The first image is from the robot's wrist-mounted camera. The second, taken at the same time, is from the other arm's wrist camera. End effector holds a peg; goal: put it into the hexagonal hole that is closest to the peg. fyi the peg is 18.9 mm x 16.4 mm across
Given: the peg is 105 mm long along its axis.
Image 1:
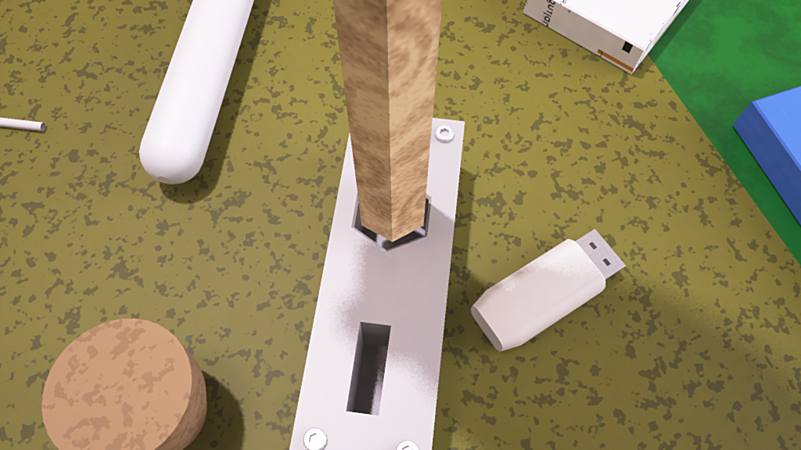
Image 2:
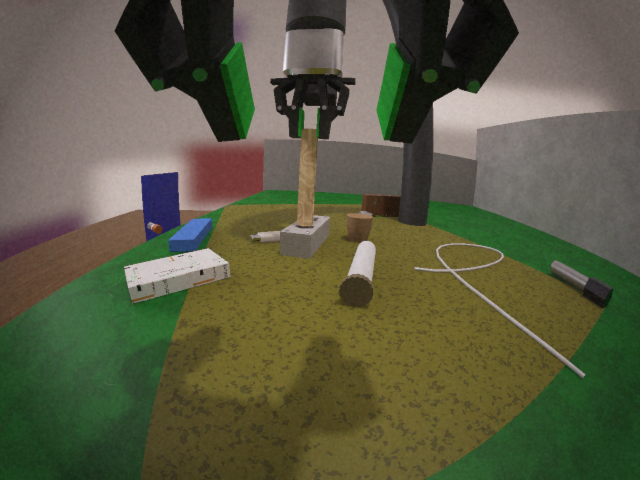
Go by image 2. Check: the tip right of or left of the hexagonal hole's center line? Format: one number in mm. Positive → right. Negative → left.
-0.2

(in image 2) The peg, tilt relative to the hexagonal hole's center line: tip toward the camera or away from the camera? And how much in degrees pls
0.5° toward

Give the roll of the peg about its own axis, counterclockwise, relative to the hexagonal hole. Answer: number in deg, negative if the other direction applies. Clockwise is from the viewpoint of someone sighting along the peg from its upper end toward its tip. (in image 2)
6.9

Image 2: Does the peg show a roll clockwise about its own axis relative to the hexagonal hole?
no

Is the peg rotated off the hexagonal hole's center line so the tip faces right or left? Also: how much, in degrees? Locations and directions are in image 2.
0.6° left

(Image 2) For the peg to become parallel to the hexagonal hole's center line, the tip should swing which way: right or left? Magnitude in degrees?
0.6° right
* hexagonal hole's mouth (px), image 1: (392, 212)
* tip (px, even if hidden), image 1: (392, 211)
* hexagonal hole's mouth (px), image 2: (305, 226)
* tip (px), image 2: (305, 225)
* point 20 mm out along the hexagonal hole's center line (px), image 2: (305, 208)
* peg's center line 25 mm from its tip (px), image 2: (306, 202)
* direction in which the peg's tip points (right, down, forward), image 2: [-0.06, 0.96, 0.28]
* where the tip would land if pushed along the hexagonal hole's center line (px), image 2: (305, 226)
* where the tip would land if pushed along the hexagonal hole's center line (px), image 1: (392, 212)

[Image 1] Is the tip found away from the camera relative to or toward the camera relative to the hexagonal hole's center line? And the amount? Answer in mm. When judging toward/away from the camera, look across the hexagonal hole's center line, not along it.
0.3 mm toward

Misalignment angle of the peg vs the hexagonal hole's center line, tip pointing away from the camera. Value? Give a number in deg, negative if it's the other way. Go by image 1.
0.5
